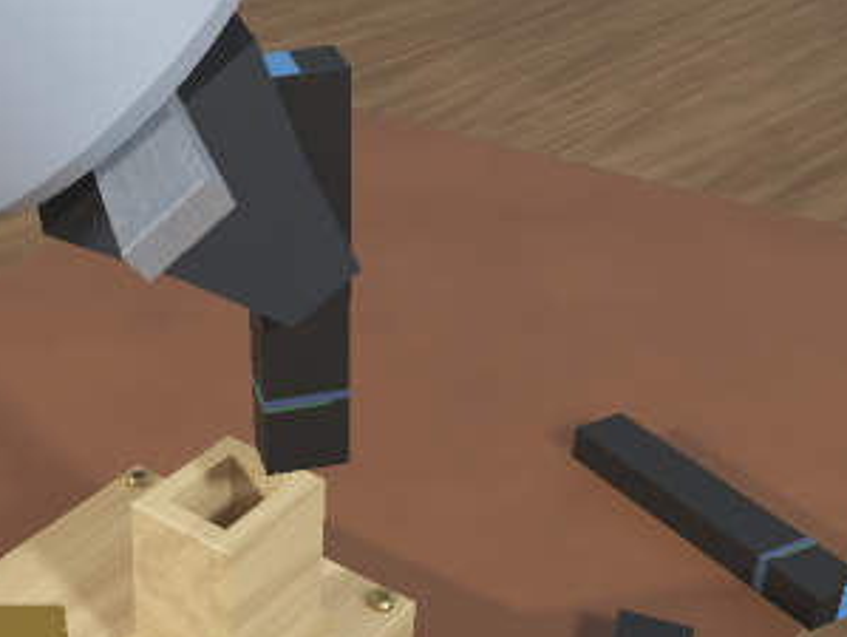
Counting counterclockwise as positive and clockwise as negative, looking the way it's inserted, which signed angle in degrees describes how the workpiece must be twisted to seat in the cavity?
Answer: 40°

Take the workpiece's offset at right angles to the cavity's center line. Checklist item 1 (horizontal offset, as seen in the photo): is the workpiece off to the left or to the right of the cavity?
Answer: Right

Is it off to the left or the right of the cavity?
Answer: right

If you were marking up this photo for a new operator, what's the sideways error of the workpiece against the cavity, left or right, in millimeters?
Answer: Right, 14.0 mm

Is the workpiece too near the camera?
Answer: Yes

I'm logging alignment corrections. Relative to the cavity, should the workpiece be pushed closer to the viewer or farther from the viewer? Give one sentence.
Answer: It should be pushed farther from the viewer.

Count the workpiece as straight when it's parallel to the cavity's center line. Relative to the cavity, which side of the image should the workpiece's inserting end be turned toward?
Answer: Left

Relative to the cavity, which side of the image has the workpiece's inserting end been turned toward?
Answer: Right

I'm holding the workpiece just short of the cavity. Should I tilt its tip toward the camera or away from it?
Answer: Toward the camera.
